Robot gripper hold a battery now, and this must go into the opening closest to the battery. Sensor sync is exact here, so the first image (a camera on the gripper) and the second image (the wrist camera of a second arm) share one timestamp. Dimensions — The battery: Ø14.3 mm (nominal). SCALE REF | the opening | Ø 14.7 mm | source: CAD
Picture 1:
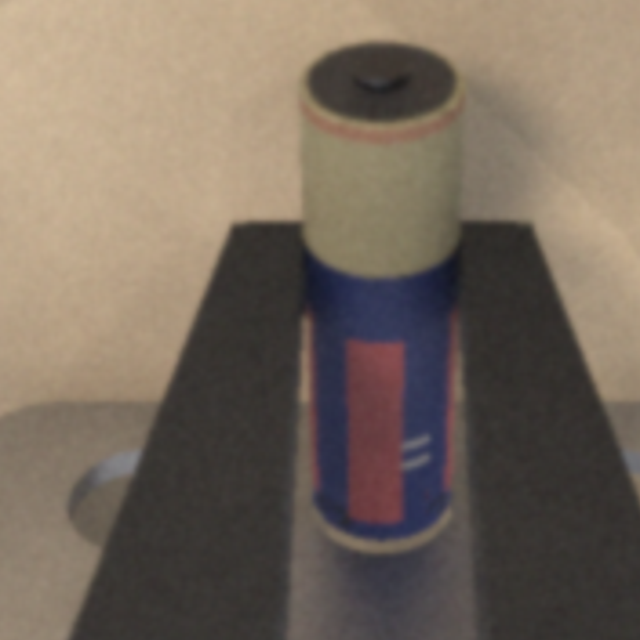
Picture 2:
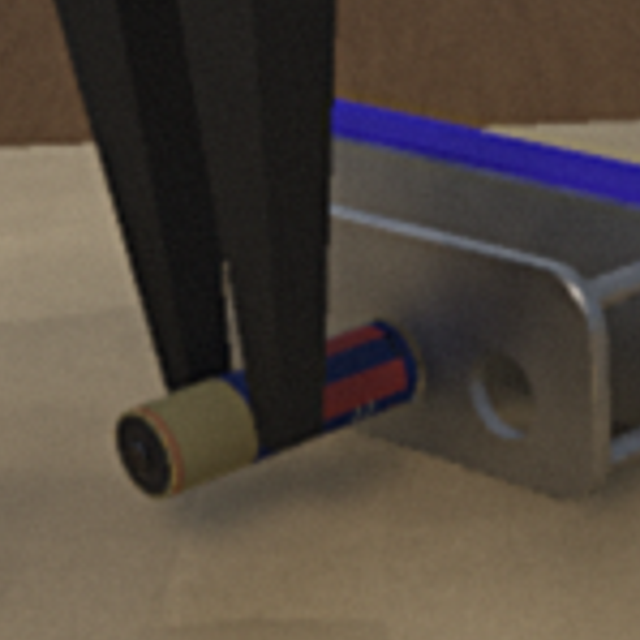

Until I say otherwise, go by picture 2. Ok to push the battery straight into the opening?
Yes. It's lined up and straight, so guide it straight in.
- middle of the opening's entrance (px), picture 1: [381, 499]
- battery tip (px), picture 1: [381, 492]
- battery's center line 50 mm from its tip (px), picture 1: [381, 79]
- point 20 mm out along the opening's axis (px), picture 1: [381, 354]
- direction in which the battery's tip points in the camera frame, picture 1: [0.00, 0.80, 0.60]
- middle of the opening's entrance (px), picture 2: [393, 360]
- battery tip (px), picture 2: [389, 362]
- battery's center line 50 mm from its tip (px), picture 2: [142, 456]
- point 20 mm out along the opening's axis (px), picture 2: [301, 395]
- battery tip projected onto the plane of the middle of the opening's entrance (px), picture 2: [394, 360]
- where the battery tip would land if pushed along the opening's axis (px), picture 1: [381, 499]
